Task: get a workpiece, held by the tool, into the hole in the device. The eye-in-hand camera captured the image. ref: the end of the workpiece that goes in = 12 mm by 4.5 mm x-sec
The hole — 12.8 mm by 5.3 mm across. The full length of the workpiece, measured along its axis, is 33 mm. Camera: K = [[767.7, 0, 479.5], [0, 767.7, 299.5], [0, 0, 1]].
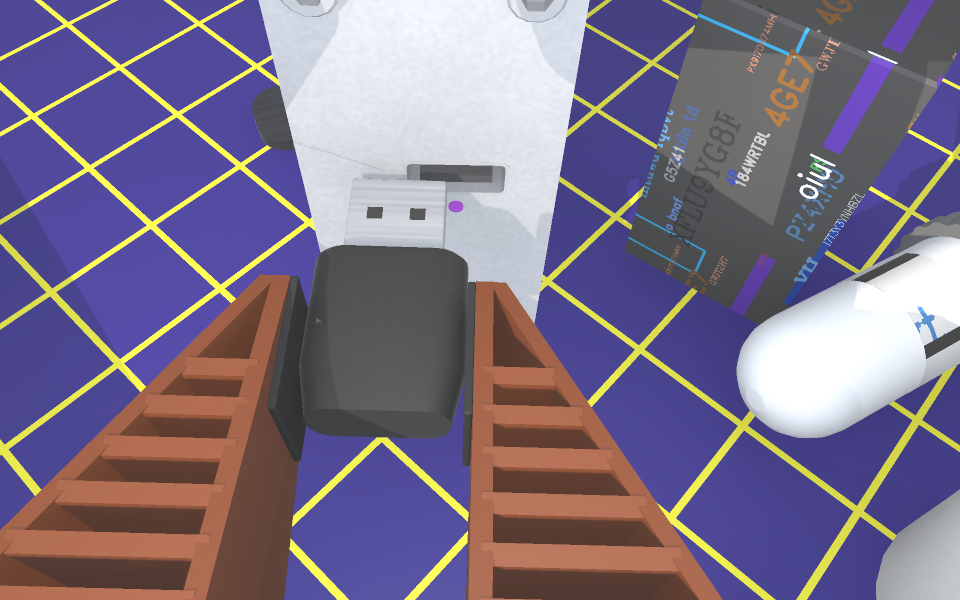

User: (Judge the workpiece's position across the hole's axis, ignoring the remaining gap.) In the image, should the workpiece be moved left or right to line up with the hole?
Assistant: Right
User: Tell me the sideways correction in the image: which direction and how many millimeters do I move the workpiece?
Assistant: Right, 7 mm
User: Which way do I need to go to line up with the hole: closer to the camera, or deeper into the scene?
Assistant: Closer to the camera.
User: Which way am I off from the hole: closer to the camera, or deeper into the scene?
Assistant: Deeper into the scene.
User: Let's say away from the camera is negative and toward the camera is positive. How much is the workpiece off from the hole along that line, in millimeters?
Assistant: -1 mm
